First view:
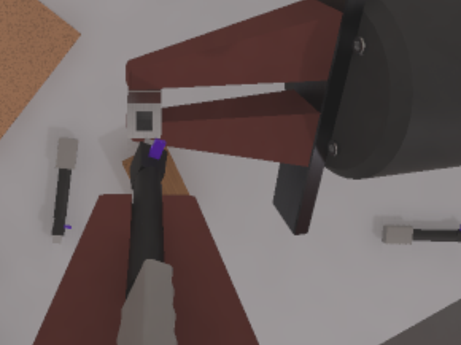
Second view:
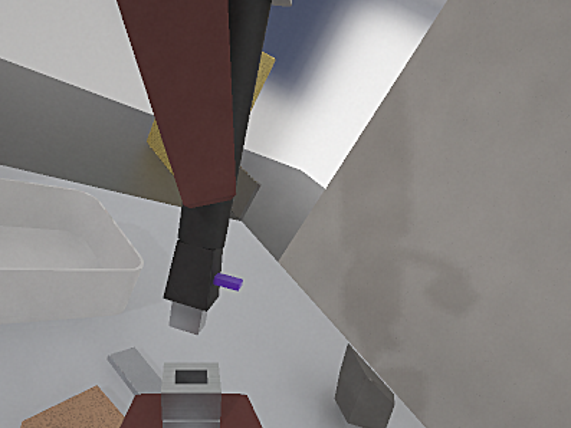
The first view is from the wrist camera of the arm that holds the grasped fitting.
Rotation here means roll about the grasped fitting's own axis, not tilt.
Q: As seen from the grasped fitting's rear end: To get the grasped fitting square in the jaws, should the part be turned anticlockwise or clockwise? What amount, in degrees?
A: 20.6° anticlockwise

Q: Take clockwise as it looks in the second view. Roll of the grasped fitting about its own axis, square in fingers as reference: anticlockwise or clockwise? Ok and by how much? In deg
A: 20.6° clockwise

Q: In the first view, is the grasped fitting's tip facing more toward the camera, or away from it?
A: away
